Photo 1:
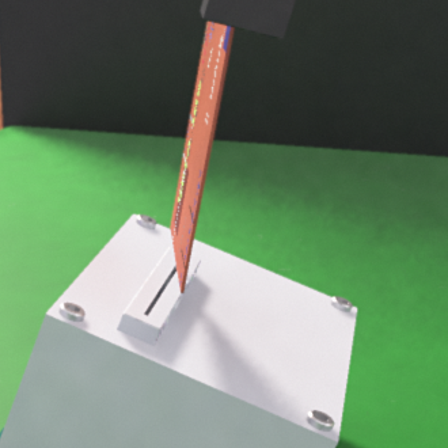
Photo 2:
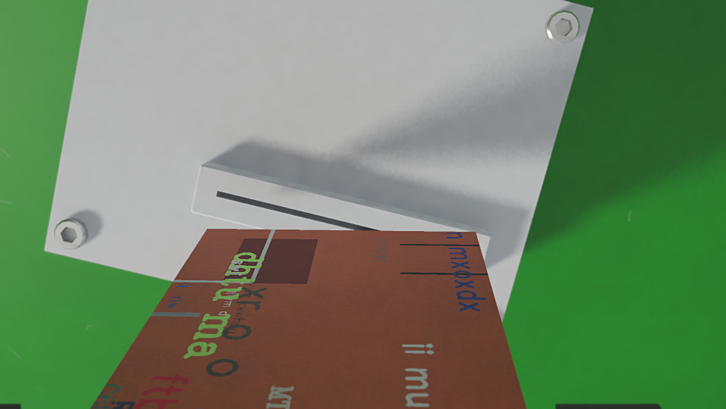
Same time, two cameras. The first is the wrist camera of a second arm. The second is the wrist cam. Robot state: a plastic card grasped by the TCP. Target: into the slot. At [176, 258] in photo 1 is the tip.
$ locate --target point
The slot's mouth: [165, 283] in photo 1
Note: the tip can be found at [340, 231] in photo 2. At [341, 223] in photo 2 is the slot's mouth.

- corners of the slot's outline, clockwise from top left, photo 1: [180, 257], [184, 258], [148, 314], [144, 312]
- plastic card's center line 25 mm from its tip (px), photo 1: [192, 170]
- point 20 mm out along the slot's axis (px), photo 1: [192, 219]
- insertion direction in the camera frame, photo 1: [-0.30, 0.83, 0.48]
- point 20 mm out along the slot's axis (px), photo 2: [338, 245]
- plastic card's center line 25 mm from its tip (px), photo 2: [329, 291]
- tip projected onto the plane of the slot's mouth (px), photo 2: [341, 223]
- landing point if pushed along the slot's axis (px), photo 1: [165, 283]
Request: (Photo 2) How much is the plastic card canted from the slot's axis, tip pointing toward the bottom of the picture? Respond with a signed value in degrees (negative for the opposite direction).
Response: -11
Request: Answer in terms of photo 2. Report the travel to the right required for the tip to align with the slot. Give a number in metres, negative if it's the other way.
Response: 0.0000
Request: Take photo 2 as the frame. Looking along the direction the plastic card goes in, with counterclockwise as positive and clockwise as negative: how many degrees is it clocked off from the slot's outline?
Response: 14°
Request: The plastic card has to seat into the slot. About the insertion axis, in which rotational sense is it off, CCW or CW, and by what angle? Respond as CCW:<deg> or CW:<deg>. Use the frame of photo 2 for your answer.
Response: CCW:14
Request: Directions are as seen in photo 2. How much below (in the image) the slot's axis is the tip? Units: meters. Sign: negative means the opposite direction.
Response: 0.0000
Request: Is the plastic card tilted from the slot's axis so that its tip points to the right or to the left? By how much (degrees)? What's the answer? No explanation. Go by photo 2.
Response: 2° right
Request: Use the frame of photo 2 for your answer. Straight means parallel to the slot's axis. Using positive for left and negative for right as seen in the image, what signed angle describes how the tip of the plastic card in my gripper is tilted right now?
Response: -2°
